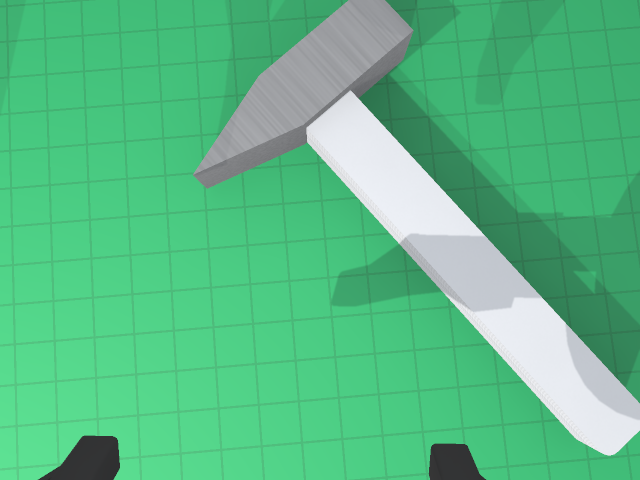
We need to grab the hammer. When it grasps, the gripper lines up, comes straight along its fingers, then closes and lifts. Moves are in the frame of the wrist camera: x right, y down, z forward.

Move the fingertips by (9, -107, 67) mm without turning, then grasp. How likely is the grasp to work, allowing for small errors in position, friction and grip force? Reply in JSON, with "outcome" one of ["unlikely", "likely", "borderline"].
{"outcome": "borderline"}

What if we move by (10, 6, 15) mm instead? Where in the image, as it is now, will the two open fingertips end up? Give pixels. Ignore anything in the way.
(176, 451) and (455, 457)

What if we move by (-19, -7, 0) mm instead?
(45, 425) and (355, 432)

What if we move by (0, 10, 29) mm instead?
(155, 448) and (409, 454)
